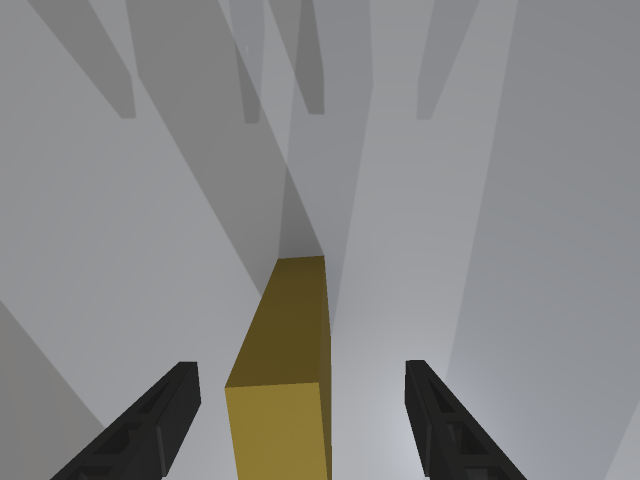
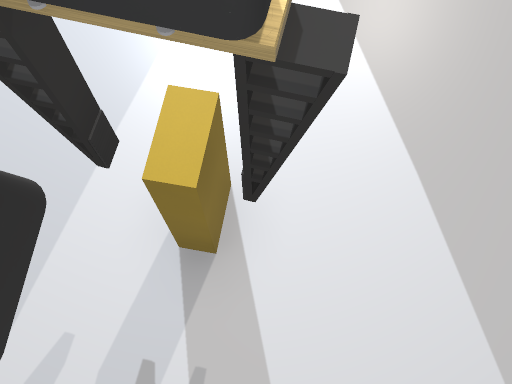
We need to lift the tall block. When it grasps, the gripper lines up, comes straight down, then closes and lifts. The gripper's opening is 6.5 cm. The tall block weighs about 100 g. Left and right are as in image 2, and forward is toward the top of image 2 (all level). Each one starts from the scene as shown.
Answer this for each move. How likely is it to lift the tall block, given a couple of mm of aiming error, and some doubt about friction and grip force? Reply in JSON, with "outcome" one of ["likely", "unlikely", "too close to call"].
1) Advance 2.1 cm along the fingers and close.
{"outcome": "likely"}
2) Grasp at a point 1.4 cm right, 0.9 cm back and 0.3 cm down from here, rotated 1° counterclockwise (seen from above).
{"outcome": "likely"}
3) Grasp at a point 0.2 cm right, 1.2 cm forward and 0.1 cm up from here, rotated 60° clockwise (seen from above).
{"outcome": "too close to call"}
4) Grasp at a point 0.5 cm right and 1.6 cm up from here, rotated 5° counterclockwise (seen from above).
{"outcome": "likely"}
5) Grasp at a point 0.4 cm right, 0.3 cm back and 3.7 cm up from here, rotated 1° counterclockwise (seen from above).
{"outcome": "unlikely"}
